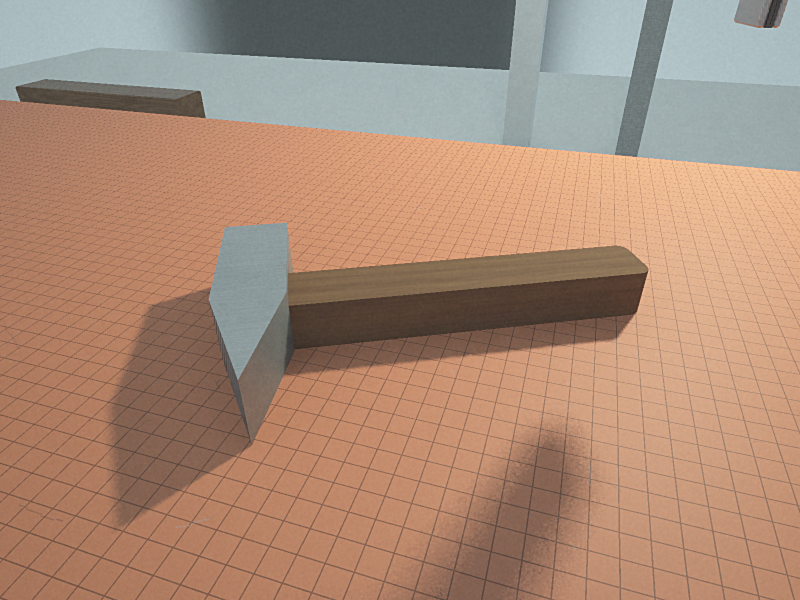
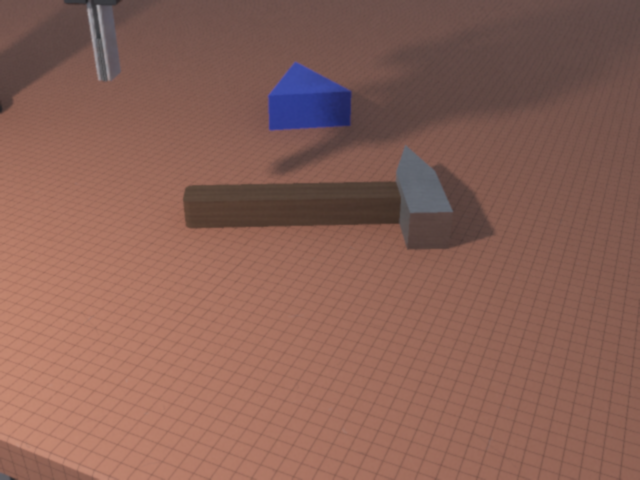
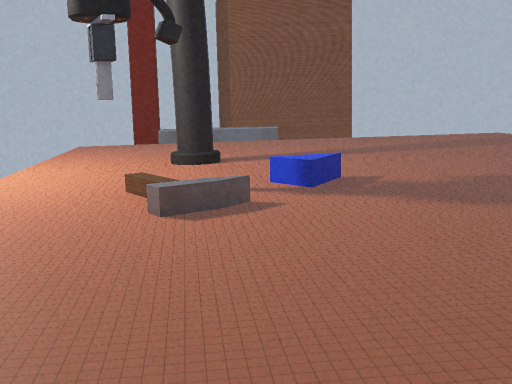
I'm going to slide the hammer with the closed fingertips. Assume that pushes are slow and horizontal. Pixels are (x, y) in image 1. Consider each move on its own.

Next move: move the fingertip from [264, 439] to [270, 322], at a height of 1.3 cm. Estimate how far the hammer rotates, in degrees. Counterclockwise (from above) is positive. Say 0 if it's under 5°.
-11

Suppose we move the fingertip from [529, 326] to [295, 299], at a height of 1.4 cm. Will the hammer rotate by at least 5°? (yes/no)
yes

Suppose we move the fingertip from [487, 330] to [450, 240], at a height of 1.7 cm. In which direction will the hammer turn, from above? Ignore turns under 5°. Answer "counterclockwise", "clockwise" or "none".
counterclockwise

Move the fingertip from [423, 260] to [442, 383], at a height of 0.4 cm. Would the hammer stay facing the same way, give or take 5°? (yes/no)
no

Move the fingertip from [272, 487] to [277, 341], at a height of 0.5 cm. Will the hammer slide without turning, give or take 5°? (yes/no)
no

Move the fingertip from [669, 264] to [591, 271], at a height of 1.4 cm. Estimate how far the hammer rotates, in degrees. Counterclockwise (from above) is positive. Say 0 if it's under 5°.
0
